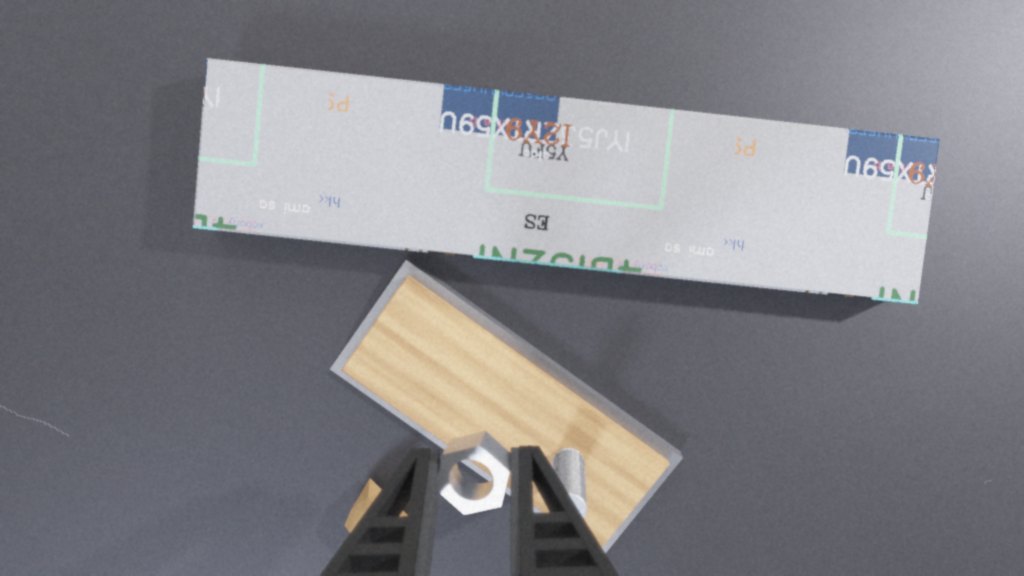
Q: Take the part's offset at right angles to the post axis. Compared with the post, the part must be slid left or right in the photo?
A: Right
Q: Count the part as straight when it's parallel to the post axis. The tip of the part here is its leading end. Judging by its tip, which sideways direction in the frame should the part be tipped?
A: Left
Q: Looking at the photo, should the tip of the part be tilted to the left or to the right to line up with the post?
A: To the left.
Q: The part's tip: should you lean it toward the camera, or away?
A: away
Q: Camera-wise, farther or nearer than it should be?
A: Nearer
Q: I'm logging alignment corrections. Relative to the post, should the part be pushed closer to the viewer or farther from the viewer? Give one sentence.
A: It should be pushed farther from the viewer.
